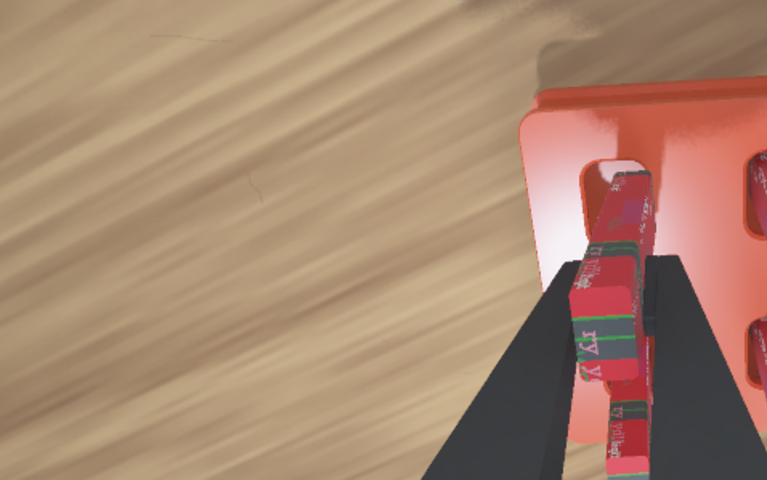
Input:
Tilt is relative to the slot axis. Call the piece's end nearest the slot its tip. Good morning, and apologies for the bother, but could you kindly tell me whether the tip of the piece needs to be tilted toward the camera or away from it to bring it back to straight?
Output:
Toward
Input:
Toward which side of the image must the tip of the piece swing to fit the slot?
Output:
Left
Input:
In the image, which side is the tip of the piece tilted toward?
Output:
Right
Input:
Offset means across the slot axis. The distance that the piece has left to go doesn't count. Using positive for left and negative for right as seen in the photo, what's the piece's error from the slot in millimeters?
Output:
-4.2 mm
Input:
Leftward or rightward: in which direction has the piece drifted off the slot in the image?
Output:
Rightward
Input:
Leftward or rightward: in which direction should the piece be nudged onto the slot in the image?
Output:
Leftward
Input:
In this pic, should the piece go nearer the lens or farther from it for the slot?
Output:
Farther
